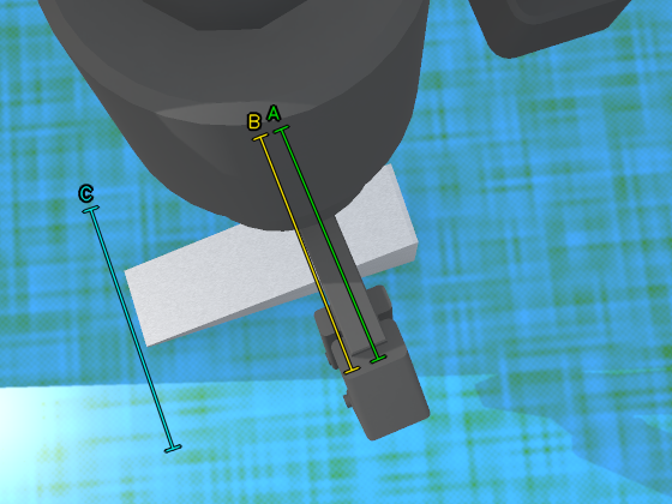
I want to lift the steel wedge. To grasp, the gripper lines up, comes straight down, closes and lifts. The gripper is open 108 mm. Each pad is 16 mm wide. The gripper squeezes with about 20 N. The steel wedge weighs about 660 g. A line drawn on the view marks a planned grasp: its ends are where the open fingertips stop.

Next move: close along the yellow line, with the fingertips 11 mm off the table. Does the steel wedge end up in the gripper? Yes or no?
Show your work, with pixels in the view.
Open fingertips: (260, 136) and (351, 370)
Way in: clear.
The fingers overlap it by 17 mm from their tips.
Width at the pads: 34 mm
Once gripped, the pads press on it head-on.
Weight: about 660 g
Center of mass: (306, 248), 1 mm horizontally from the middle of where it's gripped
The pads can hold that.
Answer: Yes
